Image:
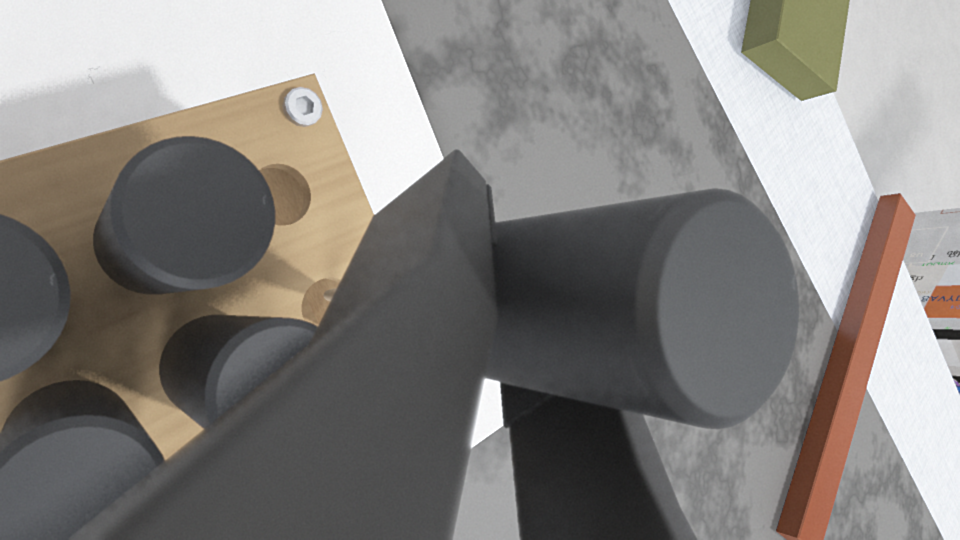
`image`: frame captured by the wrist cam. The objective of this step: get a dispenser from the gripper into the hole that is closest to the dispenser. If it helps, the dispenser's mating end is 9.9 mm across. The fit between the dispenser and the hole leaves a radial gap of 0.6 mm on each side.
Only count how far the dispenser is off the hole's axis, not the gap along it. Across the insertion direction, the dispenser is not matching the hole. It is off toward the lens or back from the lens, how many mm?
Toward the lens, 0.8 mm.
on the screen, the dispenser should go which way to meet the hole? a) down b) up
a
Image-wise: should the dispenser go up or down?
Down
